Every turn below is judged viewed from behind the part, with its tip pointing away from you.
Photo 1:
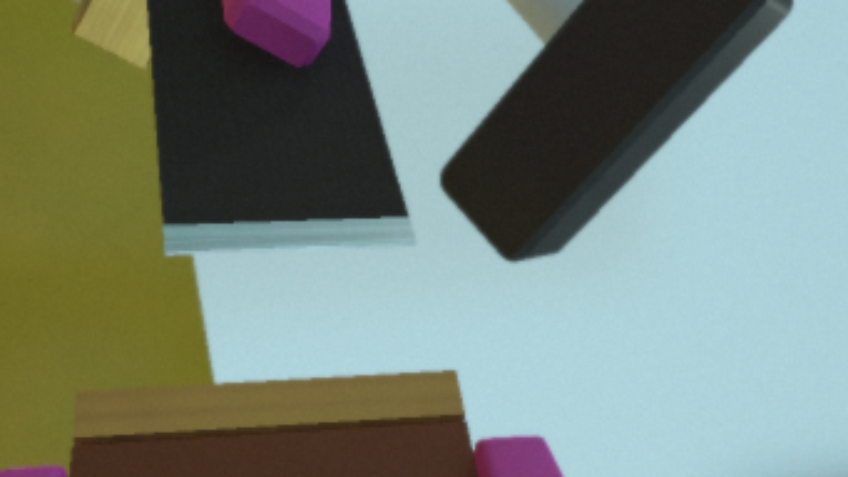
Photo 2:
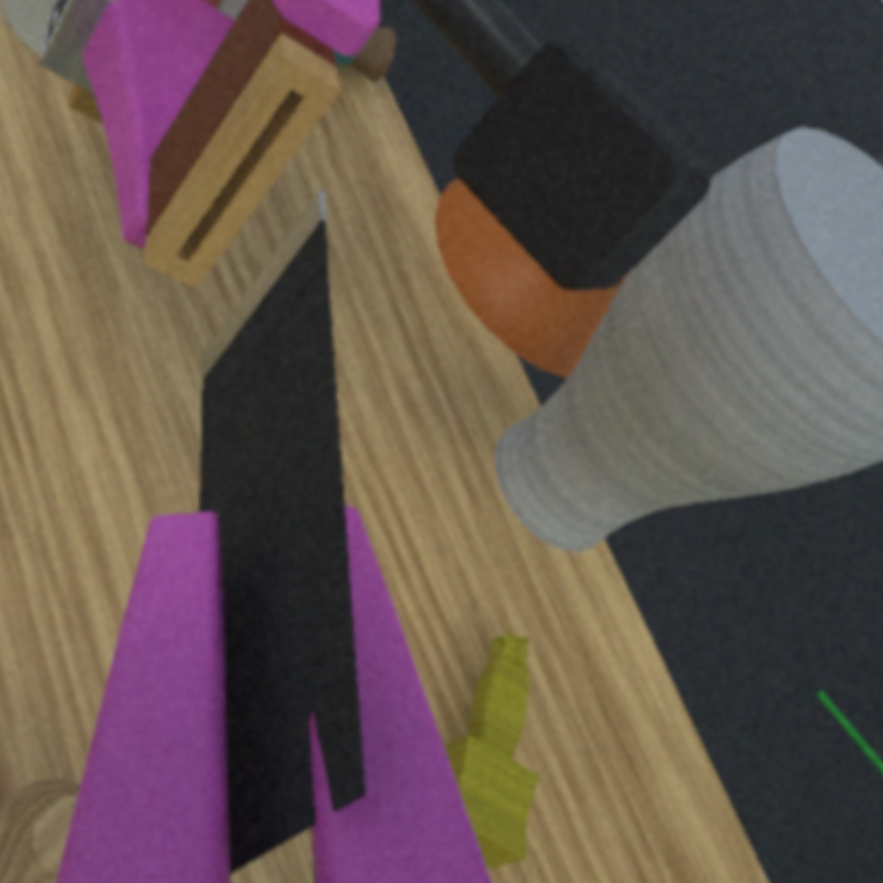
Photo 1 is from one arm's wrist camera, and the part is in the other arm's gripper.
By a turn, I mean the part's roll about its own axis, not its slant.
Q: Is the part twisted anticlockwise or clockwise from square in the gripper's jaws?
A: clockwise
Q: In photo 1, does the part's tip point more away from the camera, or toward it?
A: toward
